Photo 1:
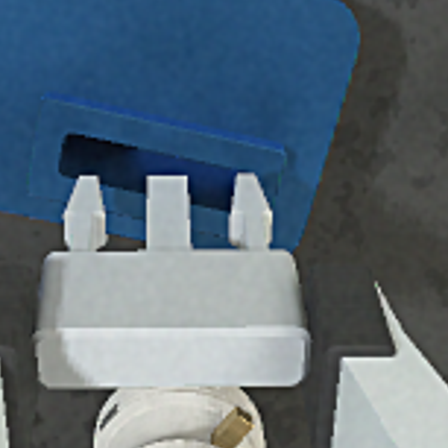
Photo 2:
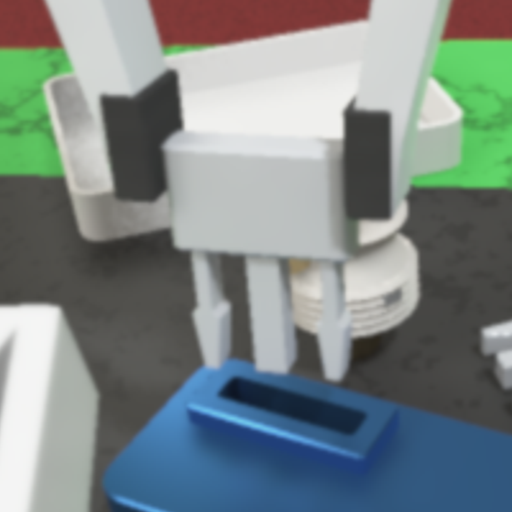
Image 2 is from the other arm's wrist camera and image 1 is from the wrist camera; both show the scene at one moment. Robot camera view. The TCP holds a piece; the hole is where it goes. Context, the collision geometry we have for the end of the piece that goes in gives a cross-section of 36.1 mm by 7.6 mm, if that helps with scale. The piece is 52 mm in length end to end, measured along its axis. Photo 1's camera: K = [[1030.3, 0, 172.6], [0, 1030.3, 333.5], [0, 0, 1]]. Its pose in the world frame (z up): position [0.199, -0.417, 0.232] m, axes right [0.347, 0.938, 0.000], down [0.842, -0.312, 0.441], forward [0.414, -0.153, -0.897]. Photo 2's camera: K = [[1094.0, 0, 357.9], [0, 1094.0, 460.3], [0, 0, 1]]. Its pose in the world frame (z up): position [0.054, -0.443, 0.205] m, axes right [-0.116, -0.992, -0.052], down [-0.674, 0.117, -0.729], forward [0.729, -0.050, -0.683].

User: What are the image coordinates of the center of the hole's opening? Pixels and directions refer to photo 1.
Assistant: (155, 174)
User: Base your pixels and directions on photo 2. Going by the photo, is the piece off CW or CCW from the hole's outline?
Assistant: It's off 13° CCW.
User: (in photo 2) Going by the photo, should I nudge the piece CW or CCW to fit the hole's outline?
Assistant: Nudge it 13° CW.
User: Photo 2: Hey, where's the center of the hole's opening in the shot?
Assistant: (290, 404)
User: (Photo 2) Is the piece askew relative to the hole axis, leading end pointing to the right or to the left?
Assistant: Left
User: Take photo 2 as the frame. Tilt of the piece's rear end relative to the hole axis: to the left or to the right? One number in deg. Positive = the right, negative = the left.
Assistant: 2
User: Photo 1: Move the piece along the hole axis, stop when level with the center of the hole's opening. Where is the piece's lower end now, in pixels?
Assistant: (167, 174)
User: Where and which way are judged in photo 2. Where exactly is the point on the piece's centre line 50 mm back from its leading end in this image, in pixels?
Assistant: (259, 152)
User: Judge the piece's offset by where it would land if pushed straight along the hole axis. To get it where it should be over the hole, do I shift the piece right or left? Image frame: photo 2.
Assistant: right
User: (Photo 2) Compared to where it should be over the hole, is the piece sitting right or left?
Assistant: left
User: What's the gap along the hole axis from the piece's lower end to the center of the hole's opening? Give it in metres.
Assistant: 0.0114 m
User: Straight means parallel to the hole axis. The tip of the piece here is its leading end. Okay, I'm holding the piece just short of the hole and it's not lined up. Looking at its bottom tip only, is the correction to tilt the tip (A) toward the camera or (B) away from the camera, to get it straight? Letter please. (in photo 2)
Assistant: B
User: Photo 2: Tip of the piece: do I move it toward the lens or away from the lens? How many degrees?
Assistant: Away from the lens, 9°
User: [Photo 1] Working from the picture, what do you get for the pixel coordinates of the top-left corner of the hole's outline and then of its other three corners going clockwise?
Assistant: (64, 130), (254, 172), (242, 215), (56, 175)
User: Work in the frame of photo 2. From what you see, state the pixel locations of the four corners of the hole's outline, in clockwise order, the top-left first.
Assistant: (233, 374), (370, 413), (353, 436), (214, 396)
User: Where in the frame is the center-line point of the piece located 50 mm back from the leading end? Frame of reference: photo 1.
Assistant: (170, 352)
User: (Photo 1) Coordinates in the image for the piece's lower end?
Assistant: (167, 193)
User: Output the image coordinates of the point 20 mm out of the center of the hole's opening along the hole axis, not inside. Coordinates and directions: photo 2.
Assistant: (282, 336)
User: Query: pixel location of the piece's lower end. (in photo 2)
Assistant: (276, 365)
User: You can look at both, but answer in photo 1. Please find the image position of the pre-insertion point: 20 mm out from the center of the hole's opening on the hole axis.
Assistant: (153, 208)
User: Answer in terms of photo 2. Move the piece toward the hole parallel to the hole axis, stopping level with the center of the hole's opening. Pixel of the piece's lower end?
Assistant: (281, 403)
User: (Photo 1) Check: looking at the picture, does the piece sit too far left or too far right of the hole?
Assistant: Too far right
